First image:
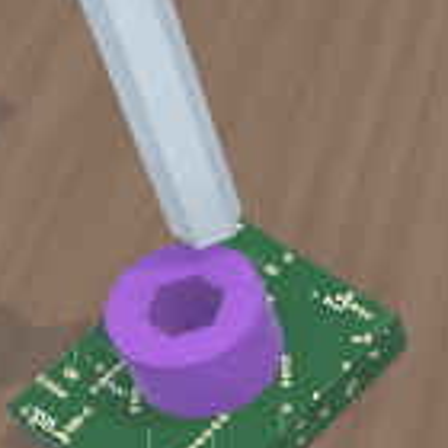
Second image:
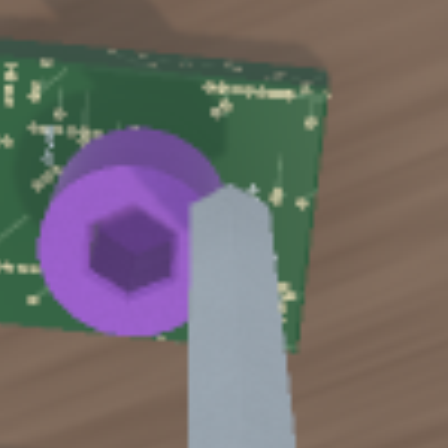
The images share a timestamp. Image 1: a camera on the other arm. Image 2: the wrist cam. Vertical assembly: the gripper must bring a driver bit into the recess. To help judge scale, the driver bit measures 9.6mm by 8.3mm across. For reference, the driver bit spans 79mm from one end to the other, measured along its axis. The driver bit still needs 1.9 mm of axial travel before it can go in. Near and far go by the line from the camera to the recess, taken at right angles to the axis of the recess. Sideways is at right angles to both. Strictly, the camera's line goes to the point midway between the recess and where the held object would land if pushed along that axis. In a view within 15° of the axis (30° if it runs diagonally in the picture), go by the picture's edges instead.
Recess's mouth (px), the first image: (183, 302)
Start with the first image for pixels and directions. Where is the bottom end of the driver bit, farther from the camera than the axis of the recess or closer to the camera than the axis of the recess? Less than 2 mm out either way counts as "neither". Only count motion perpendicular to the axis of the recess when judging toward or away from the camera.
Farther
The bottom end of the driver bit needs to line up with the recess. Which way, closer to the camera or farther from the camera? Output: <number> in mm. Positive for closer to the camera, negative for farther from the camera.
+9.3
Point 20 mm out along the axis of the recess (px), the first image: (137, 207)
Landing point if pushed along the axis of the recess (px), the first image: (211, 233)
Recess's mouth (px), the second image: (130, 253)
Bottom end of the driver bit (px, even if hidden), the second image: (229, 224)
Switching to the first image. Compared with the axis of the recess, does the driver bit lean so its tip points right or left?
Left
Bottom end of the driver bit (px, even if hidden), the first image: (208, 224)
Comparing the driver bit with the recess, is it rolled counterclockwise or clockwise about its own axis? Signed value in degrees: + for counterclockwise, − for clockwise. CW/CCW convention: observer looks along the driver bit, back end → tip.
+4
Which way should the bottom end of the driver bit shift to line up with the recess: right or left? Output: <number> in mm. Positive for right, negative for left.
-7.0
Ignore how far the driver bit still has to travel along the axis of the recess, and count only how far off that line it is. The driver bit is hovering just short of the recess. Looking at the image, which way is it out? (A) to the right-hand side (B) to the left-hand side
A
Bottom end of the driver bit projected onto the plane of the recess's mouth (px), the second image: (229, 217)
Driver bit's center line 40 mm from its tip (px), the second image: (237, 405)
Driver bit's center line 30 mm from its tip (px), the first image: (148, 61)
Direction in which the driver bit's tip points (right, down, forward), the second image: [-0.04, -0.35, 0.93]
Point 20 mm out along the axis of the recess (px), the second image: (112, 334)
